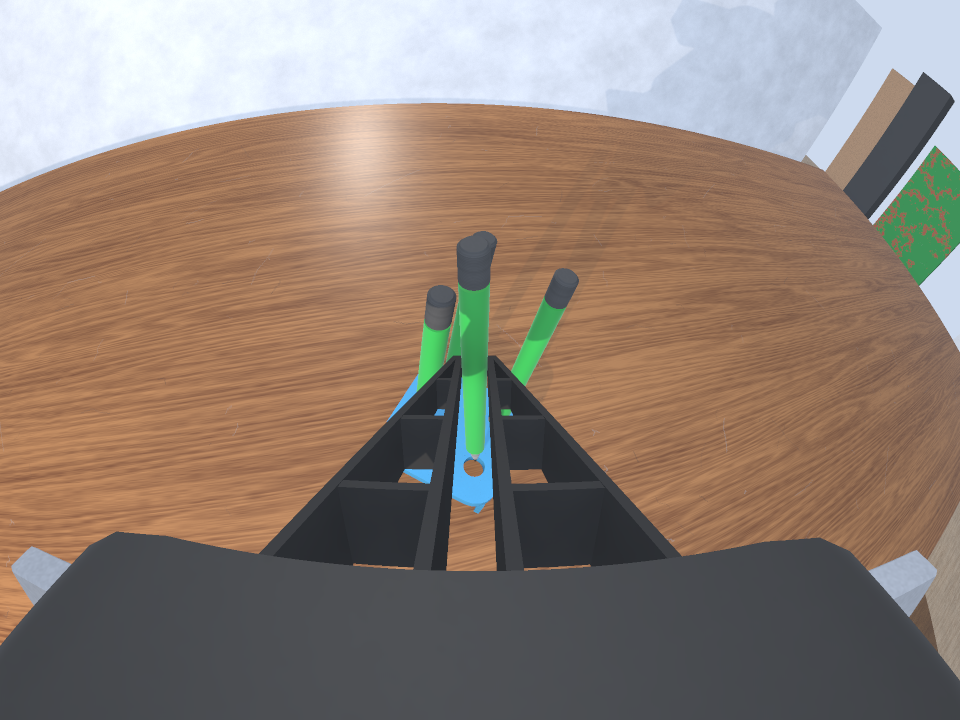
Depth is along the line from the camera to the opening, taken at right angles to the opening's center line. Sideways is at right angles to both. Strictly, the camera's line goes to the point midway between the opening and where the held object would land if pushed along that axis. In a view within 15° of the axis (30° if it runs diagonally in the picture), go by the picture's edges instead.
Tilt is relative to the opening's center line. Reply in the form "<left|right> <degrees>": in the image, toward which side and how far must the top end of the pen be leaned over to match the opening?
right 10.1

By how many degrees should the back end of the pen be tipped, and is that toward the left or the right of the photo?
10.1°, toward the right.

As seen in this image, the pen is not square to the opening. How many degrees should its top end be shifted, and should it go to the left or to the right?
10.1 degrees, to the right

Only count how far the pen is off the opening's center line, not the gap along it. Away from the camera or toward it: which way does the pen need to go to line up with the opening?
toward

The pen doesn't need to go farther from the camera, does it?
No, it doesn't.
